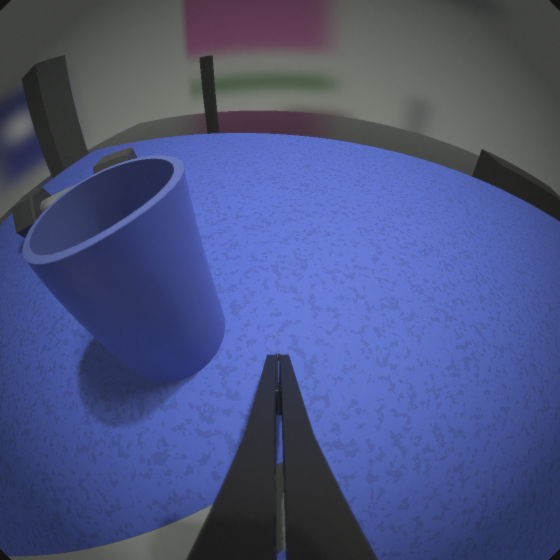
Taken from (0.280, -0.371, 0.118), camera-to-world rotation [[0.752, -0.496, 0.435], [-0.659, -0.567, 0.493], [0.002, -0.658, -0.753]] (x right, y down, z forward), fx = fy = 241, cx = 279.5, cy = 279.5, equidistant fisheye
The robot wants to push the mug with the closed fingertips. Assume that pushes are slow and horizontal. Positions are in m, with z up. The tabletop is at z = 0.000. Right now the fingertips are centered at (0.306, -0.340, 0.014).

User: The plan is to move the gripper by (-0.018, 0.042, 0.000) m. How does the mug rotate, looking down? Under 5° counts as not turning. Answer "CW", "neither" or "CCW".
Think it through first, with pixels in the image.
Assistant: The push goes from (278, 364) to (198, 326).
In the image, it goes mostly left.
The center of mass is at (144, 276). Projected to the push's height, it's at (162, 306).
The push's line passes through the center of mass.
Pushing left, through the center of mass, slides it with almost no turn.
Answer: neither

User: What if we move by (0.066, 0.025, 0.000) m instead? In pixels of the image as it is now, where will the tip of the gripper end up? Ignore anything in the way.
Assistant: (332, 266)

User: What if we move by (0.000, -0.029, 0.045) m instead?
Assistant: (349, 377)
